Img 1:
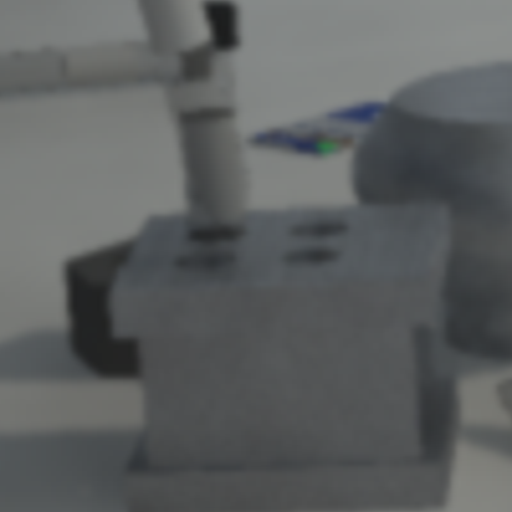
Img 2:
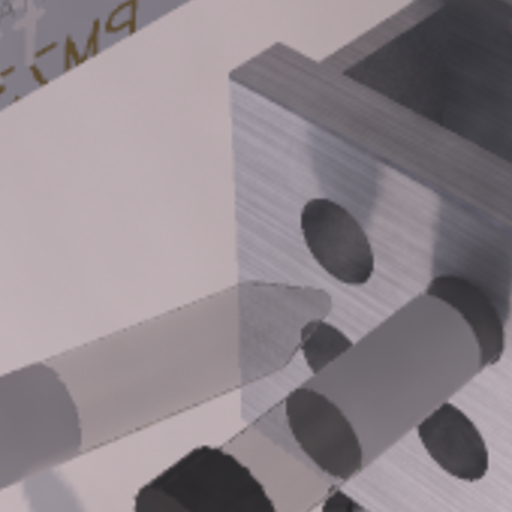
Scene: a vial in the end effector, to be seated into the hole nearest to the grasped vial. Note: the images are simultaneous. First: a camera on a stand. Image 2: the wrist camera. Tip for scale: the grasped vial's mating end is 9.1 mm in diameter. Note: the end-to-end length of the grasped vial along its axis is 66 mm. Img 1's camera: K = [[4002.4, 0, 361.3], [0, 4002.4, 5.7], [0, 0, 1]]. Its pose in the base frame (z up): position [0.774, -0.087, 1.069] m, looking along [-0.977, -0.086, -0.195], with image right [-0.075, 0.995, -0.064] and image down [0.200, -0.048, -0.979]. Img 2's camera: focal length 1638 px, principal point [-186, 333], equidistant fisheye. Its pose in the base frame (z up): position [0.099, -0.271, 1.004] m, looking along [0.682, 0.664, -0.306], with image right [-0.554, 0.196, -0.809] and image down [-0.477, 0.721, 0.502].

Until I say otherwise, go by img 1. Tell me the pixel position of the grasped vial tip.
[235, 237]

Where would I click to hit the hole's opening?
[205, 260]

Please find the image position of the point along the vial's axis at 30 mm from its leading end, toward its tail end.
[185, 57]

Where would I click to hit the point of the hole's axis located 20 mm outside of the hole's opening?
[196, 134]

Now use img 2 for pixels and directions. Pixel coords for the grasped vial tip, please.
[324, 300]

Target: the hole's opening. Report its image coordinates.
[336, 242]

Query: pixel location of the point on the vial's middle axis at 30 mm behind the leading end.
[74, 402]

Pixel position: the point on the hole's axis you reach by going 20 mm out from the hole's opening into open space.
[191, 346]

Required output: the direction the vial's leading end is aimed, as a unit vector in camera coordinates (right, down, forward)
[0.89, -0.31, 0.34]

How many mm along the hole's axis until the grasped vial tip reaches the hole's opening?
3 mm

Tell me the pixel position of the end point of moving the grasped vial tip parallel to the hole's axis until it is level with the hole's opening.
[346, 284]

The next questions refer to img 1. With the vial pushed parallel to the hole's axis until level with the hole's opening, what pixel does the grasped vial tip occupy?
[236, 257]

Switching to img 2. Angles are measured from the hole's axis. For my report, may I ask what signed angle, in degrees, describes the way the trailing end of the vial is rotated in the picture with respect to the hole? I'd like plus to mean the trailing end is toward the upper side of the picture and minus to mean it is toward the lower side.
+11.1°

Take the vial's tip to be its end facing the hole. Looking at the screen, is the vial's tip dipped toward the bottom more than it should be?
Yes

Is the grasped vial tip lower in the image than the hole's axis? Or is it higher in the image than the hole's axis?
lower

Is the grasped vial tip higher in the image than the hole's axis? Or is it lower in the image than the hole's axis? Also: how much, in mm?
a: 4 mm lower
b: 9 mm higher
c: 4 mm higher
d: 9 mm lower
a

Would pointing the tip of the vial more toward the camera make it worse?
No

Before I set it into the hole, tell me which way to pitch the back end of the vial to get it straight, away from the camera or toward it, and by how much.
Away from the camera by 4.4°

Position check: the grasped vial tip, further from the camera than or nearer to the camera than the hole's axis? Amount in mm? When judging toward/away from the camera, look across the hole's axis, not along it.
further, 3 mm

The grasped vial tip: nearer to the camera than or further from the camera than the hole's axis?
further

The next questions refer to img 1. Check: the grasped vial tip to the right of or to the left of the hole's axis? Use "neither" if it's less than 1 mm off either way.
right

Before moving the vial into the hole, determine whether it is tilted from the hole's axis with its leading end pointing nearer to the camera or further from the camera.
further

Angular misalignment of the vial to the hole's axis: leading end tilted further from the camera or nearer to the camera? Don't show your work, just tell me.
further
